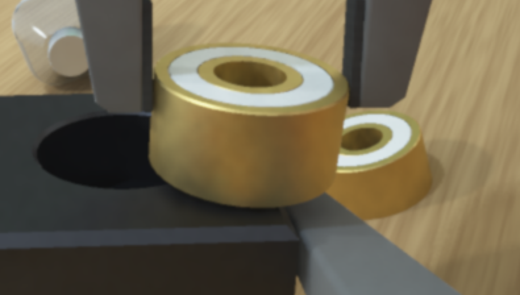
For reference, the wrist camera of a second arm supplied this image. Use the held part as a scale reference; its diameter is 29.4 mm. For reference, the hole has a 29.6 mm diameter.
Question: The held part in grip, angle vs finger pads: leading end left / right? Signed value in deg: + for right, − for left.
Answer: -3
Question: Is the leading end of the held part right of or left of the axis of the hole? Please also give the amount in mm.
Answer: right, 19.3 mm
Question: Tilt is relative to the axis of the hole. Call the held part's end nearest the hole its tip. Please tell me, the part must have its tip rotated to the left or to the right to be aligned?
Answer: To the right.
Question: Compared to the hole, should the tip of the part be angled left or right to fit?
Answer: Right.
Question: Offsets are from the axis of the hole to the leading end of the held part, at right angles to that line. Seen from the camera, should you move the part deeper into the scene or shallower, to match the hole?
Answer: Deeper
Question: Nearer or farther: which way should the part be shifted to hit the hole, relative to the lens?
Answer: Farther
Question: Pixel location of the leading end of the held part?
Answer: (241, 158)
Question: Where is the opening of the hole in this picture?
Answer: (123, 144)
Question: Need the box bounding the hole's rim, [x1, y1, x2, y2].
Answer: [36, 111, 211, 187]
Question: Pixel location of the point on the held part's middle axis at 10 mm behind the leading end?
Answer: (247, 101)
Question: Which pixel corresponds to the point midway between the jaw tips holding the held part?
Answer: (248, 106)
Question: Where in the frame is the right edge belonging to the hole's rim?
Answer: (211, 146)
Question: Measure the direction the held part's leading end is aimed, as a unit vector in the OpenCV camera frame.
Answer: [-0.03, 0.93, 0.37]
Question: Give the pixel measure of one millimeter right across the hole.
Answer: 5.9
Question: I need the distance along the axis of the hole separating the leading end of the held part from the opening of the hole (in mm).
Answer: 1.2 mm
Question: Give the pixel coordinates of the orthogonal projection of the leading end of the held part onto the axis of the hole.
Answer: (123, 138)
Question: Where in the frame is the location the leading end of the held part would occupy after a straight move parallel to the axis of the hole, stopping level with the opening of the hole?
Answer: (240, 165)
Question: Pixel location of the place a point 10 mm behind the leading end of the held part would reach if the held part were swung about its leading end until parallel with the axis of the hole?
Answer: (243, 100)
